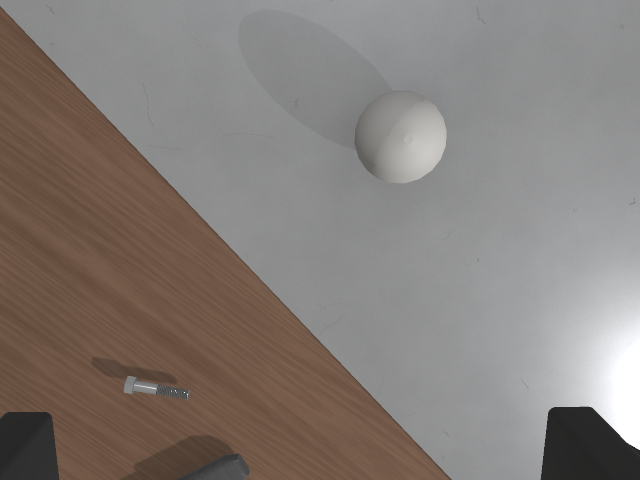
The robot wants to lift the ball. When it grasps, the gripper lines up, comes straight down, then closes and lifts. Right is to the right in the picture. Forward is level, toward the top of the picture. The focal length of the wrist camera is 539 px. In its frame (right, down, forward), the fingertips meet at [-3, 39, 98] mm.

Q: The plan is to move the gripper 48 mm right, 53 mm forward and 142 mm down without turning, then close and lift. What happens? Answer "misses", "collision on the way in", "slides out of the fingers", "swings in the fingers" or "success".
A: success

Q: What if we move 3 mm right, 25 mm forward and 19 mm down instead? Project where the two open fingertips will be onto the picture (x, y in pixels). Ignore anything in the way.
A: [101, 290] and [527, 289]

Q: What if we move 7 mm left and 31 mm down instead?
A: [89, 376] and [459, 373]

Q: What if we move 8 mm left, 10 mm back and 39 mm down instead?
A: [98, 398] and [443, 395]
